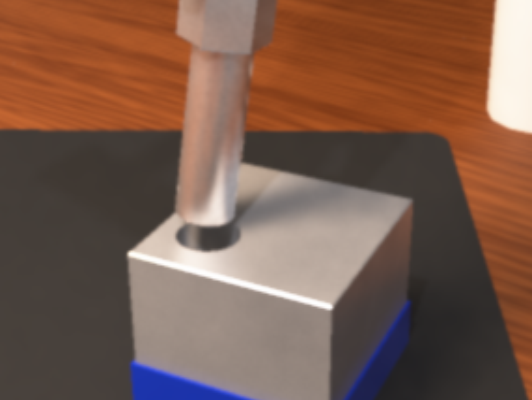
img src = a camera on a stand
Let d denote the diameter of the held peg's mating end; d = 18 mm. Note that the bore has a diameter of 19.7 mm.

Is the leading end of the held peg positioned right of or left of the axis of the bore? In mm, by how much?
left, 0.9 mm
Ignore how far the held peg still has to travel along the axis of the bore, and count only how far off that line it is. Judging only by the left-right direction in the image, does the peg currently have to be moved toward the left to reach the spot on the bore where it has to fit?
No
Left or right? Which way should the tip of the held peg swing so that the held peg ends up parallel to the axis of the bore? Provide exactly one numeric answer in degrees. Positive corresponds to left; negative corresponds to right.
-7.5
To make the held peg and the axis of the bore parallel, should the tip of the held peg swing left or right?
right
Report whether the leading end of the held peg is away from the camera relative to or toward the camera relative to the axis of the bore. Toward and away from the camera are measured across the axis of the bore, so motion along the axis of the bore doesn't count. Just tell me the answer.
away
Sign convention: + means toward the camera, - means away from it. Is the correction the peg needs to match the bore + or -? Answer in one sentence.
The correction is +.
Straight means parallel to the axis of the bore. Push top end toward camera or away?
toward
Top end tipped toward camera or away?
away
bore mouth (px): [208, 234]
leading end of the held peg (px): [204, 214]
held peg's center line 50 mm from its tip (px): [222, 58]
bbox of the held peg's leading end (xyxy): [178, 202, 231, 226]
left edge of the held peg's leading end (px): [178, 212]
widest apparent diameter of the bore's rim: 65 px
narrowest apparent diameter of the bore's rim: 33 px
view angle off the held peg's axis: 63.5°
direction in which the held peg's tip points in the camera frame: [-0.12, 0.91, 0.39]
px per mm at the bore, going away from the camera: 1.7
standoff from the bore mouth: 3.2 mm
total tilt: 7.9°
